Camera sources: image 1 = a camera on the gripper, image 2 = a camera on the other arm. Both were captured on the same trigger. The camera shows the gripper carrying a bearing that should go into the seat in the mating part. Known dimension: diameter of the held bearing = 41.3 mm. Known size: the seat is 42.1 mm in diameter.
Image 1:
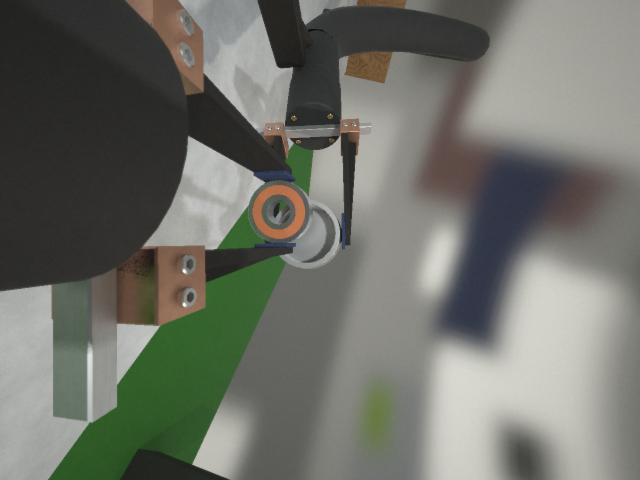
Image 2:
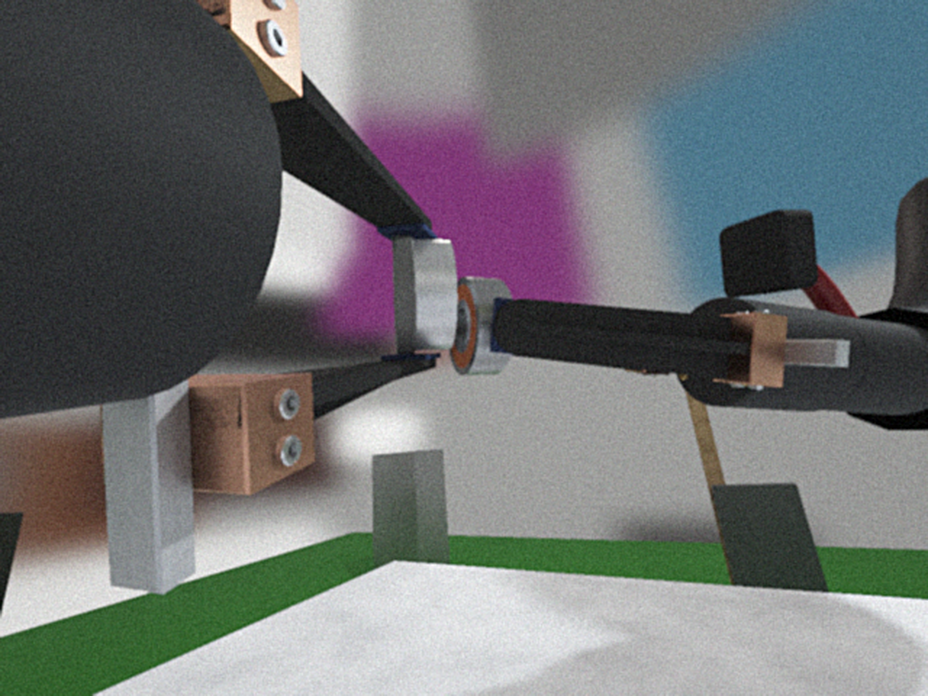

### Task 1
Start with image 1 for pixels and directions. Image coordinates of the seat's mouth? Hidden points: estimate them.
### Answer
x=305, y=233

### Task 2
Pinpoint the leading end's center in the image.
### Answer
x=284, y=212

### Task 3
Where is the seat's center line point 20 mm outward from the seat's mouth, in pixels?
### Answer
x=301, y=230

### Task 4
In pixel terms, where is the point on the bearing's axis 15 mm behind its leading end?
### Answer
x=278, y=212

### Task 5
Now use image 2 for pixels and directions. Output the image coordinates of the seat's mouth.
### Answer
x=447, y=296

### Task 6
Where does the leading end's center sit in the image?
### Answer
x=461, y=326

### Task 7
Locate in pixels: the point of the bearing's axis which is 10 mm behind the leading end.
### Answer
x=483, y=327

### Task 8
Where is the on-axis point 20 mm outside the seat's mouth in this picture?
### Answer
x=490, y=295

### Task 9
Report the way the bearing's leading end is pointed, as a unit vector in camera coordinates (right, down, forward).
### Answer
[-0.94, 0.00, -0.33]

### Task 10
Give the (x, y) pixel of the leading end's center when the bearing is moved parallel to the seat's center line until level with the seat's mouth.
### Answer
x=453, y=326

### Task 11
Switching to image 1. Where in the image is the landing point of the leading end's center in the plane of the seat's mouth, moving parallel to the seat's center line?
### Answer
x=285, y=213

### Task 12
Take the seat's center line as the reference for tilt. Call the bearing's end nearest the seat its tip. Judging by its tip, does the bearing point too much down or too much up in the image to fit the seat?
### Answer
up

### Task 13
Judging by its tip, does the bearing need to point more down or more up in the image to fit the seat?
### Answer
down

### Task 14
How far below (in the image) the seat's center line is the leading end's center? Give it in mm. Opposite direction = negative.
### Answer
-14.5

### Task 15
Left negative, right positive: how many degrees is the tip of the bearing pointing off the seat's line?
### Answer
1.8°

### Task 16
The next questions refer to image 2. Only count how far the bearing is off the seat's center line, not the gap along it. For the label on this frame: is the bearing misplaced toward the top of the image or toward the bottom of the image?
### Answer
Bottom

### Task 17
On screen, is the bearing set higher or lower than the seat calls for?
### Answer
lower
